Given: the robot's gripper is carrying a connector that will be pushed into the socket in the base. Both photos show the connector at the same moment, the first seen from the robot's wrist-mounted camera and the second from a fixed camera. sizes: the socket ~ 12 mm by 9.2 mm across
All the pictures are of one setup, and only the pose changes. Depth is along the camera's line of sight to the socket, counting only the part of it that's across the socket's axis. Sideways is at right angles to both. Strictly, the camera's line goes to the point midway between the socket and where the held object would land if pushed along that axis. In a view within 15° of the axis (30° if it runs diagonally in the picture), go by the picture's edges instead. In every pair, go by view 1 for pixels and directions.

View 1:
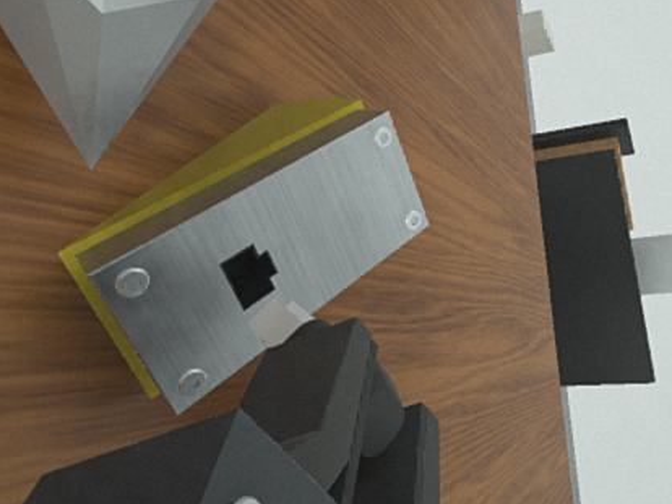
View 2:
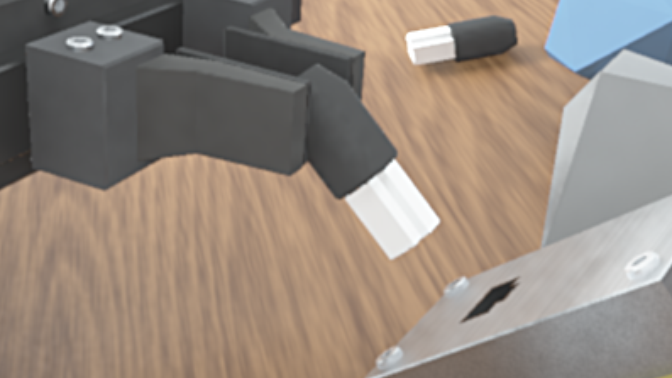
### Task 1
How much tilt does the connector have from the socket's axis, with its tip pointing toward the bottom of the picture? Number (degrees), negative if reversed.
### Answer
-2
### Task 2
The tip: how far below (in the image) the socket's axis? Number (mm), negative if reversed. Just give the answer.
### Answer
5.3
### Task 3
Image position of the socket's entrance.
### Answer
(248, 277)
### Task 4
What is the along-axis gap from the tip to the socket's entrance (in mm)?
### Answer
18.4

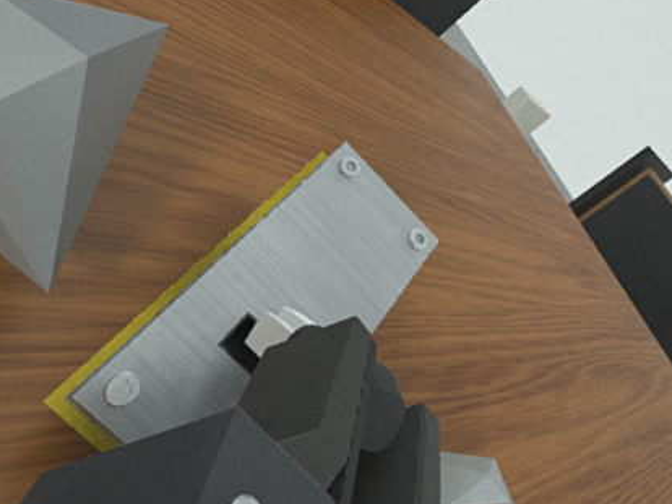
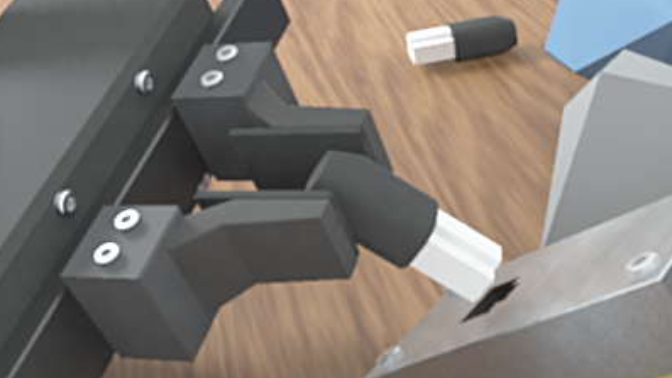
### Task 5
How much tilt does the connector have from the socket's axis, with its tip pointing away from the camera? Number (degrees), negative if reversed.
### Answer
-1
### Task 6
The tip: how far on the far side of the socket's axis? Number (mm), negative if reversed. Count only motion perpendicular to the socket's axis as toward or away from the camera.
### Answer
2.9
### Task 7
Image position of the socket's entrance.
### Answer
(256, 349)
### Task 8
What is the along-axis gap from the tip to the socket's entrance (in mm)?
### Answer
5.4

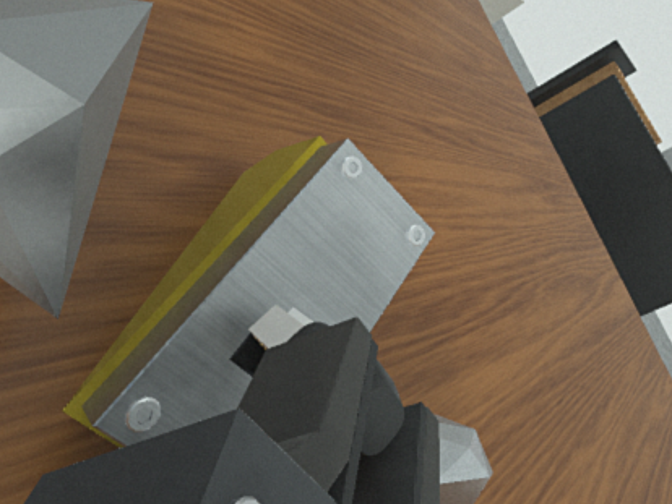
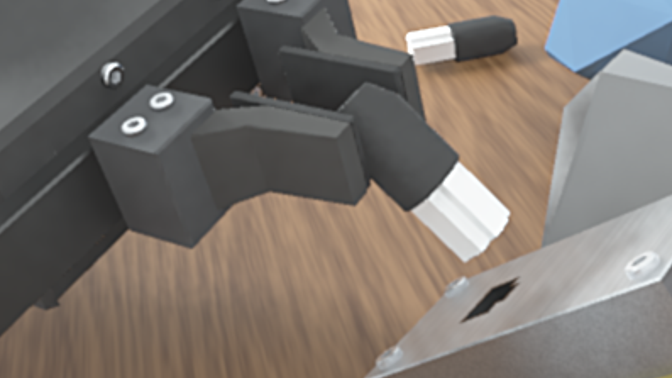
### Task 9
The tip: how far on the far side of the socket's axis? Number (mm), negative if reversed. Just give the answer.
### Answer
-4.3
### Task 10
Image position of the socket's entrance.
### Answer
(265, 359)
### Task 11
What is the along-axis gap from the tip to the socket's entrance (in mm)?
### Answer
10.3
